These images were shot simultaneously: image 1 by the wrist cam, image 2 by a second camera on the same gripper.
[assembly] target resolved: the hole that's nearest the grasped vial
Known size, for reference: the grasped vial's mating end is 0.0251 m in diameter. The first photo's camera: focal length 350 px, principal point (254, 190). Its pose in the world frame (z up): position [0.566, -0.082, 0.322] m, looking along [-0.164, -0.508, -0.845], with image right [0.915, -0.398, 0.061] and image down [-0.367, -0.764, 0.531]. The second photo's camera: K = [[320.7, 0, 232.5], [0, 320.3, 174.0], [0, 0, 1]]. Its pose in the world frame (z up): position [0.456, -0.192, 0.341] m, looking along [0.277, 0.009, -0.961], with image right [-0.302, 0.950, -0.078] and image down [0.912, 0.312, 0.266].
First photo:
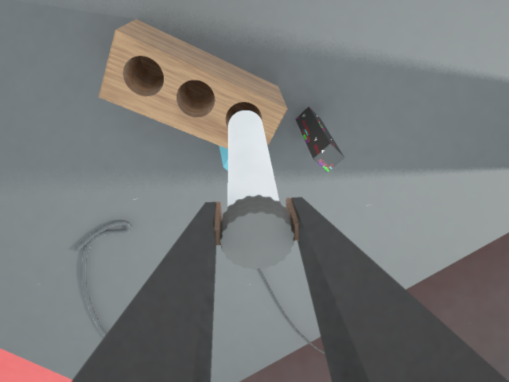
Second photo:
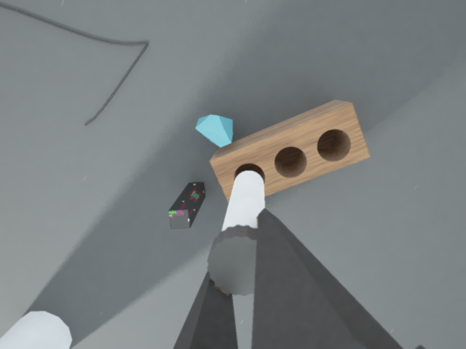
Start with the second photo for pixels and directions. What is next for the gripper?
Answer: It's lined up and straight, so guide it straight in.
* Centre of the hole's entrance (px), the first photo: (243, 119)
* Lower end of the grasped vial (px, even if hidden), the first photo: (245, 126)
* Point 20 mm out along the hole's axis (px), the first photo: (244, 129)
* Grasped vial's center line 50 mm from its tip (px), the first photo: (248, 157)
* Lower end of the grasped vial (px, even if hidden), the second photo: (248, 184)
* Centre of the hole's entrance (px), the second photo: (249, 178)
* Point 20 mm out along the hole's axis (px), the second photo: (248, 185)
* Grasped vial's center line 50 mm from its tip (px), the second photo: (246, 205)
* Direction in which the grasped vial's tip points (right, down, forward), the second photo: [0.08, -0.27, 0.96]
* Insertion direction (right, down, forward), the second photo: [0.08, -0.27, 0.96]
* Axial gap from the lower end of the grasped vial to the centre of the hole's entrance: 15.4 mm
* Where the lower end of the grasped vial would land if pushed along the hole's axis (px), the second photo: (249, 179)
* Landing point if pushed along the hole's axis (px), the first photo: (244, 119)
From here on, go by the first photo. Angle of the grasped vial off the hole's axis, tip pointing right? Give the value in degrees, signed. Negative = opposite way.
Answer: 0
